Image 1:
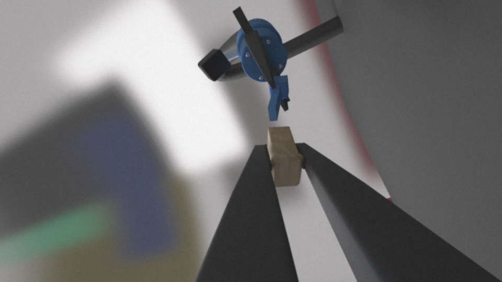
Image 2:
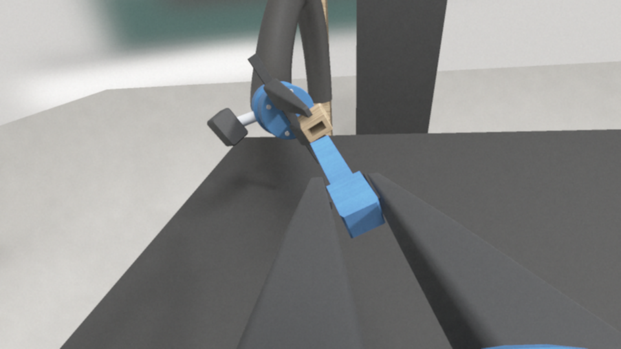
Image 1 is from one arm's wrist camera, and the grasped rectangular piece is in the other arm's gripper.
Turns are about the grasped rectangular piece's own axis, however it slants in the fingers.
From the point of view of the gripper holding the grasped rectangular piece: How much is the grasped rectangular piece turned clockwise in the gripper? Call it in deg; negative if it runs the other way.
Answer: -19
